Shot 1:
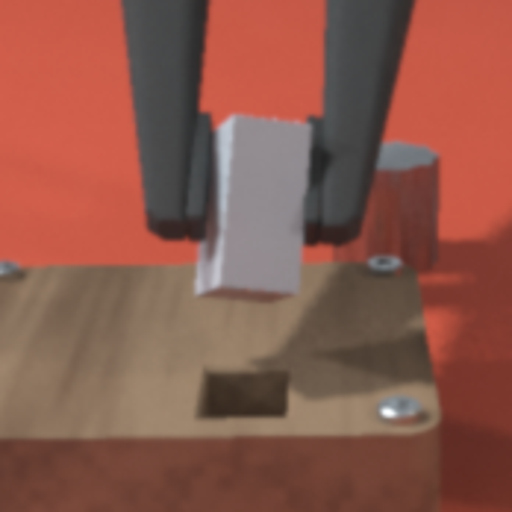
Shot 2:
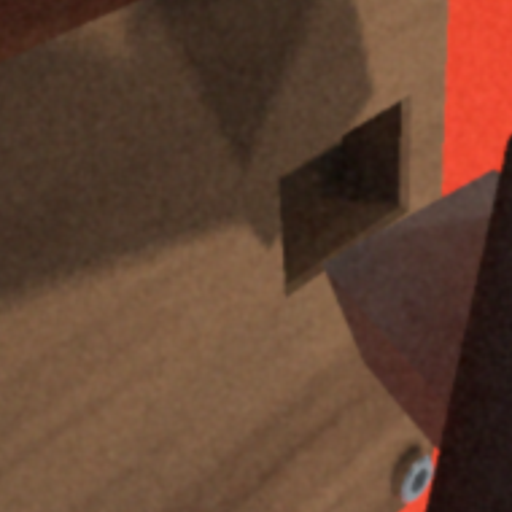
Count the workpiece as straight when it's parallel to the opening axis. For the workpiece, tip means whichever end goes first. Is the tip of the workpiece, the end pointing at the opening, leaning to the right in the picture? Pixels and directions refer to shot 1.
No
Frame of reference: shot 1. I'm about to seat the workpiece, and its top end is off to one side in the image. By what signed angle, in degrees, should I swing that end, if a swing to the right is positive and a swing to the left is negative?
-6°
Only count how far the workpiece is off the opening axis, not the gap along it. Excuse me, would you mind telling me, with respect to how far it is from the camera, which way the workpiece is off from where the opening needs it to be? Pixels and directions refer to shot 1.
Too far from the camera
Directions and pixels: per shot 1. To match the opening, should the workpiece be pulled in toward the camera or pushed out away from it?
Pulled in
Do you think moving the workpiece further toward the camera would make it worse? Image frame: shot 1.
No
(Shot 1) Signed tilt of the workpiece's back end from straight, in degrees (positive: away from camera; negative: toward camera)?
+26°
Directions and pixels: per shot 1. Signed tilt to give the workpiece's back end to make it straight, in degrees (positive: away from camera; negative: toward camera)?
-26°
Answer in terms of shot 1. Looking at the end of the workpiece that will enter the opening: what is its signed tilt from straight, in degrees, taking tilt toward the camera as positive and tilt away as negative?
26°
